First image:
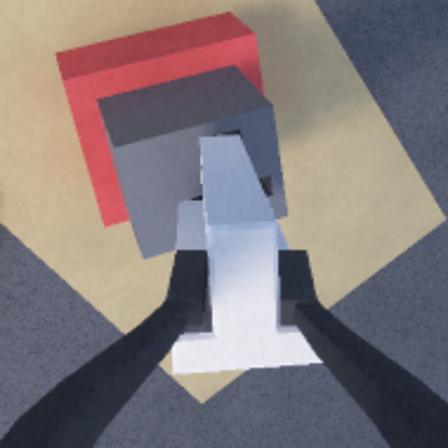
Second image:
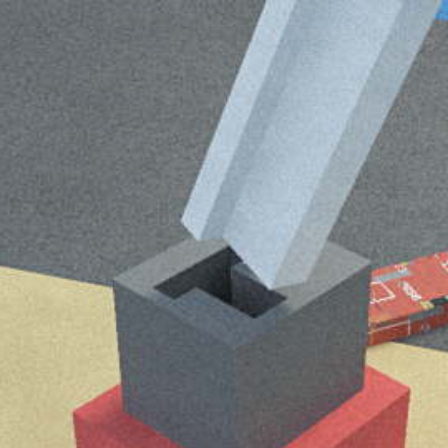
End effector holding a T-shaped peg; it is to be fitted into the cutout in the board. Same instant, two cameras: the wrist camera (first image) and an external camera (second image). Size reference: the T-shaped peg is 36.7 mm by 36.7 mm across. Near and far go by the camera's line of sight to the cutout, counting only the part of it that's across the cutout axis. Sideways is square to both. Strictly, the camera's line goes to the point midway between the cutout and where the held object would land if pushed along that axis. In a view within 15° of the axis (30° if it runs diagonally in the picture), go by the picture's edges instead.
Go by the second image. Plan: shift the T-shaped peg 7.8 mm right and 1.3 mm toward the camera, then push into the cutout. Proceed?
No. That move goes the wrong way. Tilt the T-shaped peg's tail end 19.4 degrees left and 4.4 degrees away from the camera, pivoting on its tip. Roll it 8.8 degrees counterclockwise, as seen from its tail end. Move the T-shaped peg 7.8 mm left and 1.3 mm toward the camera. Then push it straight in.
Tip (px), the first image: [221, 178]
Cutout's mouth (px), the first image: [228, 171]
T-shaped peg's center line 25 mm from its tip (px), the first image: [224, 192]
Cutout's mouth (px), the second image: [231, 286]
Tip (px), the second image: [254, 251]
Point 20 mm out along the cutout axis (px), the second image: [230, 235]
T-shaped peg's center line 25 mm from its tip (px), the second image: [280, 192]
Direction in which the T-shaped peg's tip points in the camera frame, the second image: [-0.40, 0.69, 0.60]
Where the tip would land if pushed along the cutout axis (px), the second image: [254, 284]
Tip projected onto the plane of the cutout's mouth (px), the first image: [213, 165]

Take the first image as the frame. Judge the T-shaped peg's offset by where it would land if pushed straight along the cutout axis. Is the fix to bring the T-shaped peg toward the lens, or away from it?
Away from the lens, 6.6 mm.
